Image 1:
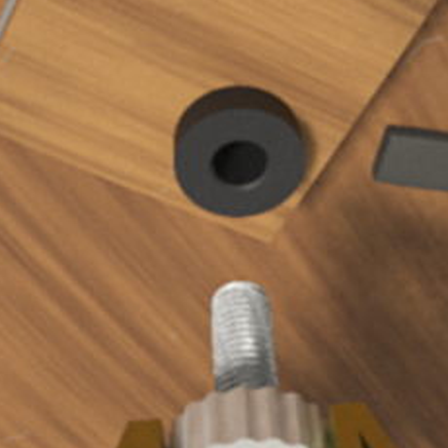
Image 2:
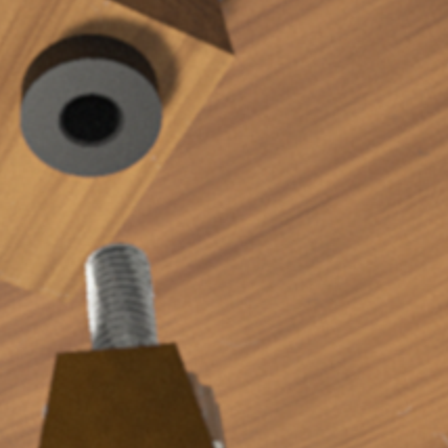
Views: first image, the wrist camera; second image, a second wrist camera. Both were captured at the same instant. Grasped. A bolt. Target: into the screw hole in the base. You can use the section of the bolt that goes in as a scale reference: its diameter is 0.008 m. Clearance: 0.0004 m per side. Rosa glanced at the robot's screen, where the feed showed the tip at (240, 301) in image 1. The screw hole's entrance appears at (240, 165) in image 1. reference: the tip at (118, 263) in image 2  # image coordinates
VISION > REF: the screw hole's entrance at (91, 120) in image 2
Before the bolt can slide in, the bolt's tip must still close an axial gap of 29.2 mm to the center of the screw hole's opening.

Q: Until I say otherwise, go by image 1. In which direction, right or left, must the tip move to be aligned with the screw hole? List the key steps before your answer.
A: Tip at (240, 301), screw hole at (240, 165)
Gap along the axis ≈ 29.2 mm
Pushed straight in, it lands at (230, 178)
Its miss has a component of 11.2 px left
Scale that way ≈ 6.23 px/mm
Offset = 11.2 / 6.23 = 1.8 mm
Answer: right

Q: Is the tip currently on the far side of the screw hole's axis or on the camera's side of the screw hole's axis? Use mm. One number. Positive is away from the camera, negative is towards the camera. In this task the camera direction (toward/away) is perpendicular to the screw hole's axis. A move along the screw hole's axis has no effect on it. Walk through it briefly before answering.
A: Image 1: tip at (240, 301), screw hole at (240, 165)
Image 2: tip at (118, 263), screw hole at (91, 120)
Let g be the gap along the axis, d the offset away from image 1's camera, and s the offset to the right in image 1
s ≈ -1.8 mm
In image 1 it looks 18.6 mm out along the axis: 0.57 g + 0.82 d + 0.01 s = 18.6
In image 2 it looks 2.4 mm across the axis (right is positive): 1.0 d - 0.05 s = 2.4
Solving: g = 29.3 mm, d = 2.3 mm
Answer: 2.3
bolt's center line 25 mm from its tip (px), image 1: (249, 444)
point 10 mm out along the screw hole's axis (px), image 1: (244, 203)
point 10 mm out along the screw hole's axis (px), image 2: (93, 161)
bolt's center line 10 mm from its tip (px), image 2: (122, 321)
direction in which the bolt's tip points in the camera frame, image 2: [-0.10, -0.49, 0.87]
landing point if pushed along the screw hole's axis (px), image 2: (107, 129)
